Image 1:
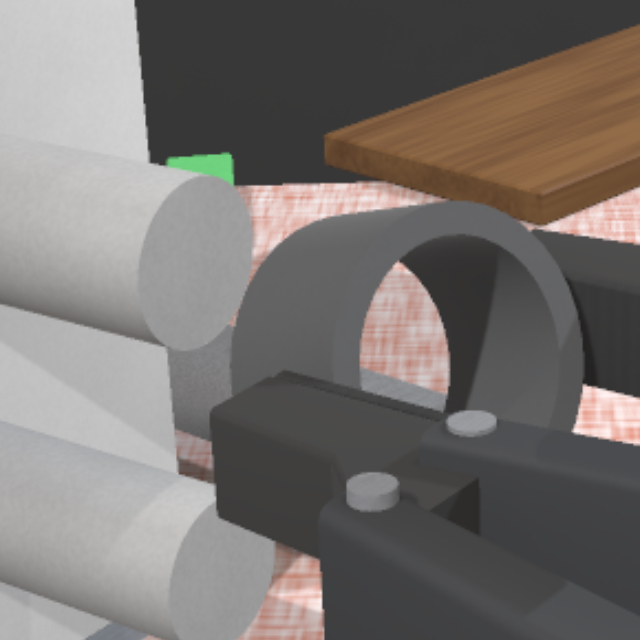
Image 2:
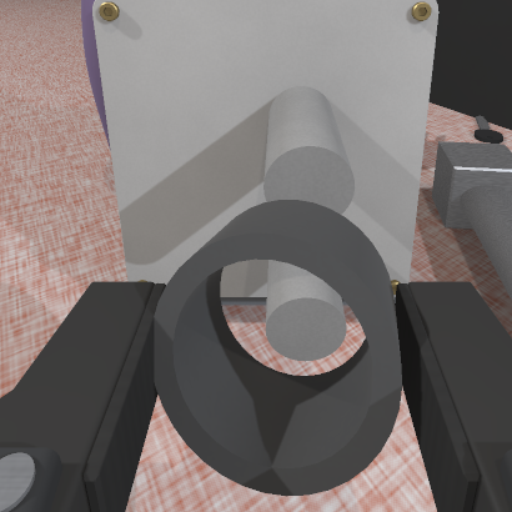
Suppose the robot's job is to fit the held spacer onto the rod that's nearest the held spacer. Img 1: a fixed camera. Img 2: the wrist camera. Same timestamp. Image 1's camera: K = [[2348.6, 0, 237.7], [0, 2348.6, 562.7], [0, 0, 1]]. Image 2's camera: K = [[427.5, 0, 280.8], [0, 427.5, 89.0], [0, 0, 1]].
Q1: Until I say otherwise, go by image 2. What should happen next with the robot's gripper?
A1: Swing the held spacer's tail end 11° to the right and 19° away from the viewer, pivoting on its leading end. Shift the held spacer 5 mm to the right and 6 mm toward the viewer. Then slide it straight on.
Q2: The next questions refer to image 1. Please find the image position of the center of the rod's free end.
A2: [197, 263]
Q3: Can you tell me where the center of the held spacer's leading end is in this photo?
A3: [355, 368]
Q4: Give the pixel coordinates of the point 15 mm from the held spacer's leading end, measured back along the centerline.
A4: [442, 364]
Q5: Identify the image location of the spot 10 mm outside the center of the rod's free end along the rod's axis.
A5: [264, 279]
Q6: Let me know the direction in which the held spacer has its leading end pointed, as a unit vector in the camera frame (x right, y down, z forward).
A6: [-0.56, -0.05, 0.83]
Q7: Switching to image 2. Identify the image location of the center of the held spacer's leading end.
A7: [293, 296]
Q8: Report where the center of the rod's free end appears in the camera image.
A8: [309, 187]
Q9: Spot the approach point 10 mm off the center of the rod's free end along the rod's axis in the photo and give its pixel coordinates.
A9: [312, 213]
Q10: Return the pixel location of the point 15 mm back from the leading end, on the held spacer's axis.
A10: [273, 348]
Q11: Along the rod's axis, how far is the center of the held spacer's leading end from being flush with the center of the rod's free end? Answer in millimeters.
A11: 25 mm
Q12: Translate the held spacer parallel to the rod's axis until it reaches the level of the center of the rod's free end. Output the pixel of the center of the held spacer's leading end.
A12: [290, 210]
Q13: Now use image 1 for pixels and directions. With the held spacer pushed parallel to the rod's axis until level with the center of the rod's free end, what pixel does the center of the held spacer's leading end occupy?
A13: [178, 323]
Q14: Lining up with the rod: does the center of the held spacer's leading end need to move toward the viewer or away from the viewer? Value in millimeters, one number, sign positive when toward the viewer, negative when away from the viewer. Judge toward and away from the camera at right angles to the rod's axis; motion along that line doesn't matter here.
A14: -1
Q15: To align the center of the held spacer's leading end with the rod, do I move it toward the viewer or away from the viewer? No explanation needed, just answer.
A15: Away
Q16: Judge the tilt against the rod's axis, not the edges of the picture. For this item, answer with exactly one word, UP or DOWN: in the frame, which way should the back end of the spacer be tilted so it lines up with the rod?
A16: DOWN
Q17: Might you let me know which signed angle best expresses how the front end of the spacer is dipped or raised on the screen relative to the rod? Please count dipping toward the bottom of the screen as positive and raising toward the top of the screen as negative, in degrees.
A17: +10°
